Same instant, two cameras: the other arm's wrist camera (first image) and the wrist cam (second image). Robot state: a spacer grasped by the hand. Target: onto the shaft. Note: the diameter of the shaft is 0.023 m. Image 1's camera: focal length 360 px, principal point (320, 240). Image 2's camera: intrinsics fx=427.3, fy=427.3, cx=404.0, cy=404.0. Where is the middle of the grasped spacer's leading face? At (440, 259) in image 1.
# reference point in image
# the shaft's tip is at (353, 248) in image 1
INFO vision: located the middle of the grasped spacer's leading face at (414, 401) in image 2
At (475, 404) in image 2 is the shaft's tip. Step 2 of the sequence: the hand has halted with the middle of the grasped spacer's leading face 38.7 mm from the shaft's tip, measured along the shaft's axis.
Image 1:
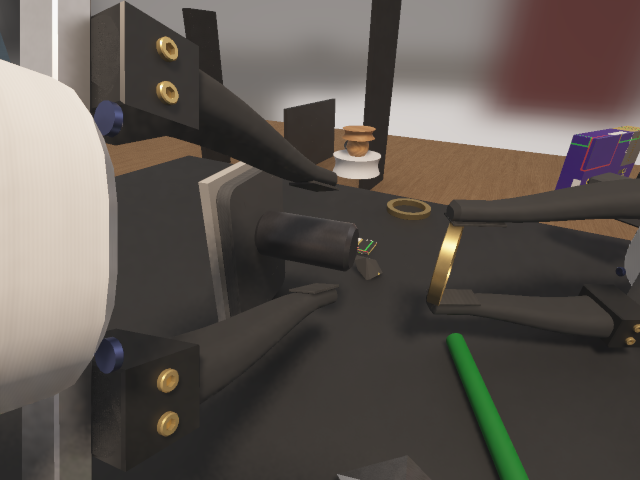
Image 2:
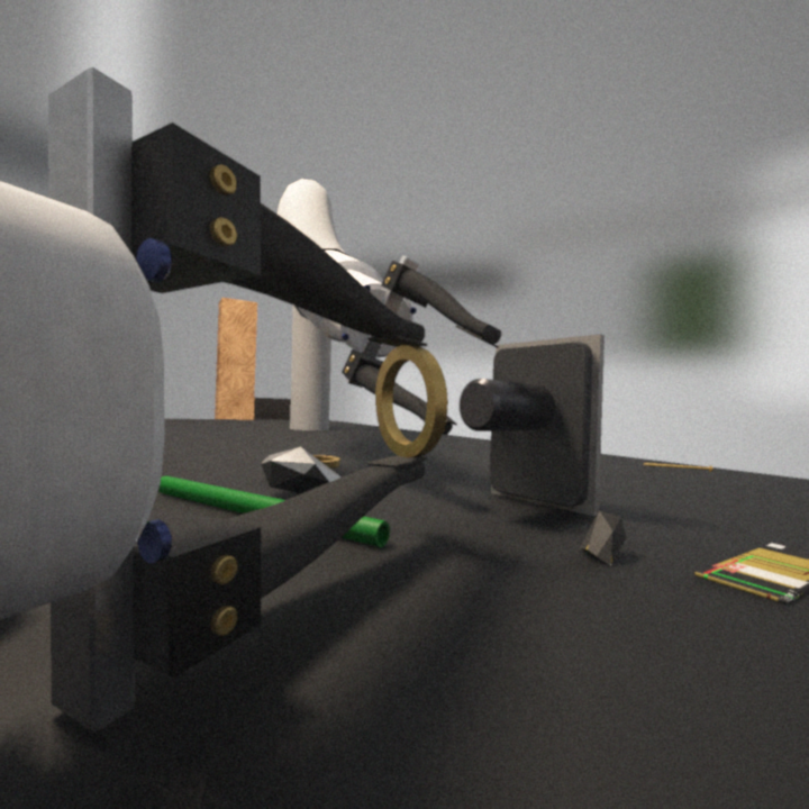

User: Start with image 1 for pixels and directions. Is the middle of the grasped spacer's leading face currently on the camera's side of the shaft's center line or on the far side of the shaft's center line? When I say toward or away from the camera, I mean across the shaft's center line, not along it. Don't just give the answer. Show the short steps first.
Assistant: Image 1: leading end at (440, 259), shaft at (353, 248)
Image 2: leading end at (414, 401), shaft at (475, 404)
Let g be the gap along the axis, d the offset away from image 1's camera, and s the offset downward in image 1
s ≈ -1.9 mm
In image 1 it looks 38.5 mm out along the axis: 0.98 g + 0.19 d = 38.5
In image 2 it looks 22.0 mm out along the axis: 0.64 g - 0.68 d + 0.37 s = 22.0
Solving: g = 38.7 mm, d = 3.0 mm
Answer: far side
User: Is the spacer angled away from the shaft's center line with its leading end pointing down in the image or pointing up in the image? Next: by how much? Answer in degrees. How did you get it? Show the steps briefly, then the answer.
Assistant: Leading end at (440, 259)
10 mm back along its center line: (463, 266)
If it were straight, that would be at (463, 263)
The difference has a component of 2.8 px down in the image
At about 2.29 px/mm, that's 2.8 / 2.29 = 1.2 mm
Its rear end leans asin(1.2 / 10) = 7° that way, so its leading end points up in the image
Answer: 7 deg up
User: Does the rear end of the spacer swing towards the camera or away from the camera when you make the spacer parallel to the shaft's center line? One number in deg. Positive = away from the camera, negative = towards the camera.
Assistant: +6
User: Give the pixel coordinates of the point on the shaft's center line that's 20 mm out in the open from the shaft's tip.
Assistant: (396, 255)
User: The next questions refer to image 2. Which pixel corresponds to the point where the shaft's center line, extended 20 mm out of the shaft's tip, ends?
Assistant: (443, 403)
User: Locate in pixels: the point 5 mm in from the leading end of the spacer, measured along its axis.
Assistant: (402, 401)
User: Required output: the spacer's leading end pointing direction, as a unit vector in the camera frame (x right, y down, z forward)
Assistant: [0.84, -0.03, 0.54]
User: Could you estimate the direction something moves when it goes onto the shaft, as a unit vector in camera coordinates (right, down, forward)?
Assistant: [0.76, 0.03, 0.66]
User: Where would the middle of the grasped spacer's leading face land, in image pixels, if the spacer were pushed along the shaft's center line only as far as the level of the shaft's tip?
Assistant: (482, 404)
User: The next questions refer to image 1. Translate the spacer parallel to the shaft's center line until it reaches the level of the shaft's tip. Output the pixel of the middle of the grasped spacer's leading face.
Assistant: (355, 244)
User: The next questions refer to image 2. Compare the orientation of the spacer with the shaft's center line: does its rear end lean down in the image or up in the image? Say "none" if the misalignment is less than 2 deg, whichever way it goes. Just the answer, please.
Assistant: down
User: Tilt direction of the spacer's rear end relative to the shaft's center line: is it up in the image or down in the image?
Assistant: down
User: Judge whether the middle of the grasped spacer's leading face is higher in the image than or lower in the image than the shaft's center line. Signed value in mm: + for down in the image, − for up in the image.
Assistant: -0.3
